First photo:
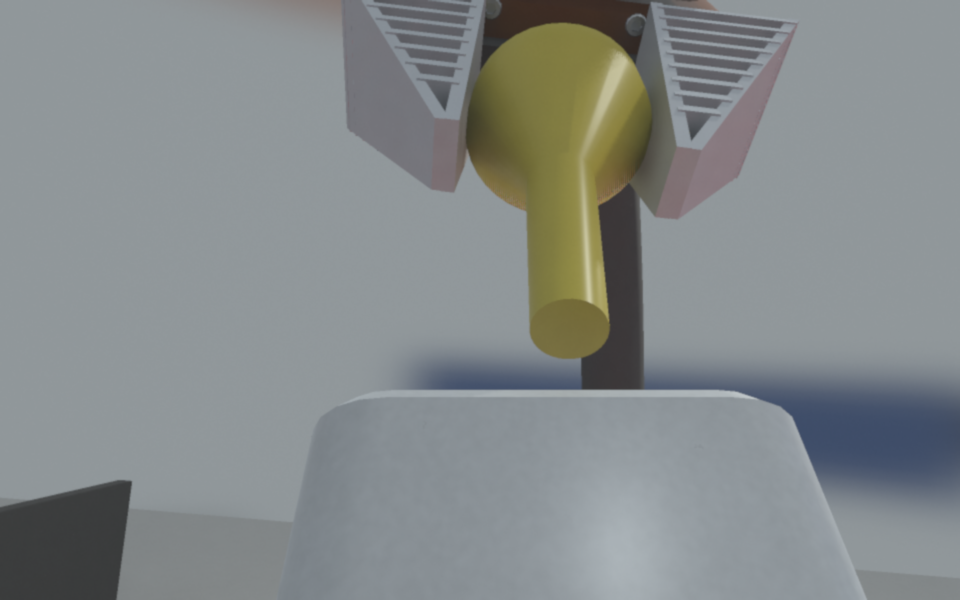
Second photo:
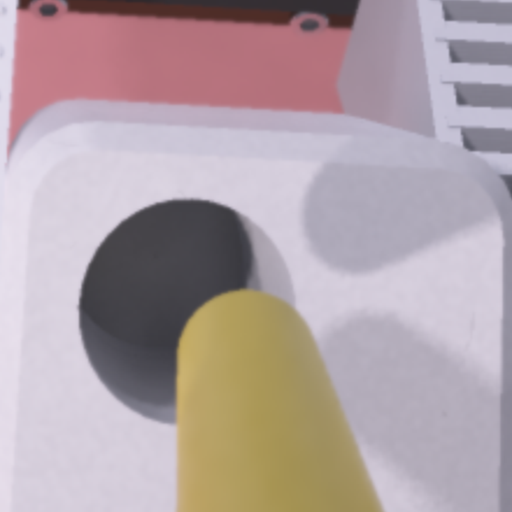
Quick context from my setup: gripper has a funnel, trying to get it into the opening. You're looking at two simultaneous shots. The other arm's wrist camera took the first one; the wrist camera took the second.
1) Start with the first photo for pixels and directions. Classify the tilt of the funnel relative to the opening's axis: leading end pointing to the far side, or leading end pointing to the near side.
Near side
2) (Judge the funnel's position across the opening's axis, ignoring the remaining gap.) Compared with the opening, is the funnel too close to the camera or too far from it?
Too close
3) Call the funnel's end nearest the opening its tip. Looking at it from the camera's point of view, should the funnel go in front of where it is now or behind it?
behind
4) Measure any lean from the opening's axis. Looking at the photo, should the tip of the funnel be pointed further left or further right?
It should be pointed further right.
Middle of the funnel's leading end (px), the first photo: (569, 330)
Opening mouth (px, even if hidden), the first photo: (605, 457)
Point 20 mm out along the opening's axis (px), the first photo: (582, 307)
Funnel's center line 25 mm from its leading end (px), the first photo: (562, 223)
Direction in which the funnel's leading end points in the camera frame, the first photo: [-0.08, 0.60, -0.79]
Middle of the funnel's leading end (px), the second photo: (247, 359)
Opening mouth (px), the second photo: (187, 310)
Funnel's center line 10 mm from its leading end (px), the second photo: (260, 428)
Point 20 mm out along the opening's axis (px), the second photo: (225, 375)
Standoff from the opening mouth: 16.3 mm
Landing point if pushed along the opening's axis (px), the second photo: (213, 309)
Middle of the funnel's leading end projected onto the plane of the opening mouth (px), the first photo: (585, 456)
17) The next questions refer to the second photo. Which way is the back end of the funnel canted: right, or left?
It's canted left.
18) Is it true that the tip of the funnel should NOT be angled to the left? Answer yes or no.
no
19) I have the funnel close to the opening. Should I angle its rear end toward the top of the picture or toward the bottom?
Top
